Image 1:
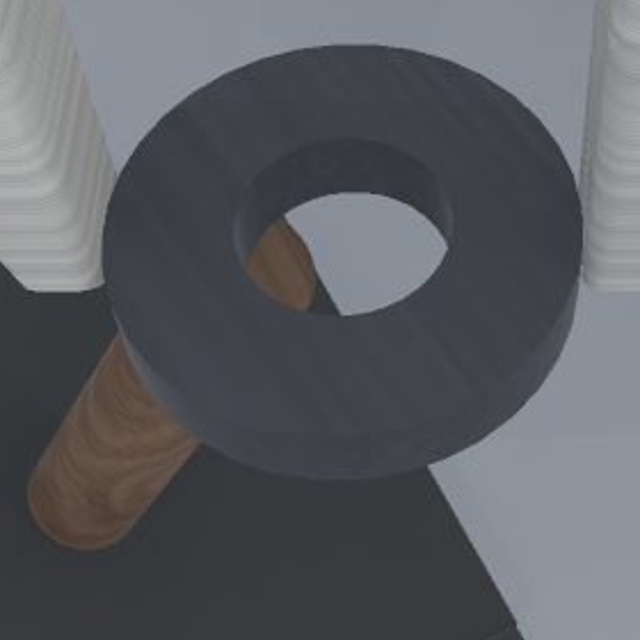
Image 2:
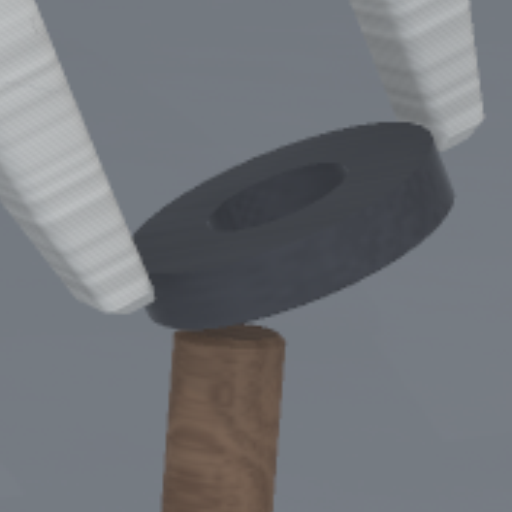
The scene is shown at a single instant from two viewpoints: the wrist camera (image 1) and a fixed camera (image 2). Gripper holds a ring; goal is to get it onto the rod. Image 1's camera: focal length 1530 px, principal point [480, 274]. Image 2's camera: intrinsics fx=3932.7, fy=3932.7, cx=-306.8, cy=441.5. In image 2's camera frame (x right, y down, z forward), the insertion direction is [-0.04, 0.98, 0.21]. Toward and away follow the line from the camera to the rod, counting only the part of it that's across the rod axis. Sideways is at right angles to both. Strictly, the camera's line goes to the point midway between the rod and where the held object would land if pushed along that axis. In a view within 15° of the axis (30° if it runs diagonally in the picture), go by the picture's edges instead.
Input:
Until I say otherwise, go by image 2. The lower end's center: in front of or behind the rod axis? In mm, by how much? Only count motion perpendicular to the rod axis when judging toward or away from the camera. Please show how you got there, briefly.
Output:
Image 2: lower end at [300, 253], rod at [230, 330]
Image 1: lower end at [349, 275], rod at [250, 260]
Let g be the gap along the axis, d the offset away from image 2's camera, and s the offset to the right in image 2
s ≈ 6.3 mm
In image 2 it looks 8.2 mm out along the axis: 0.98 g + 0.18 d = 8.2
In image 1 it looks 3.1 mm out along the axis: 0.59 g + 0.81 d + 0.01 s = 3.1
Solving: g = 8.9 mm, d = -2.7 mm
Final answer: In front, 2.7 mm
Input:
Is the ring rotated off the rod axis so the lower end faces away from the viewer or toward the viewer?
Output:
Away
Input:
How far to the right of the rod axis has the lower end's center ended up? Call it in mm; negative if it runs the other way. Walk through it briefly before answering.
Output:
Lower end at [300, 253], rod at [230, 330]
Gap along the axis ≈ 8.8 mm
Pushed straight on, it lands at [293, 340]
Its miss has a component of 63.6 px to the right
Scale that way ≈ 10.07 px/mm
Offset = 63.6 / 10.07 = 6.3 mm
Final answer: 6.3
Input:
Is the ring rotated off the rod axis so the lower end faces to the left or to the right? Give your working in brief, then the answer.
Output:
Lower end at [300, 253]
10 mm back along its center line: [263, 163]
If it were straight, that would be at [307, 153]
The difference has a component of 43.5 px to the left
At about 10.23 px/mm, that's 43.5 / 10.23 = 4.3 mm
Its upper end leans asin(4.3 / 10) = 25° that way, so its lower end points to the right
Final answer: Right
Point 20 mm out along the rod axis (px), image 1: [353, 113]
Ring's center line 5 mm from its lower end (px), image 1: [344, 235]
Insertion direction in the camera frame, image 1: [-0.45, 0.48, 0.75]
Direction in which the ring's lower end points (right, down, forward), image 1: [0.00, 0.56, 0.83]
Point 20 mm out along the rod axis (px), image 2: [244, 133]
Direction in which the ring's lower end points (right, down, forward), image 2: [0.40, 0.87, 0.28]
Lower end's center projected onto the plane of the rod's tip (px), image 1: [304, 331]
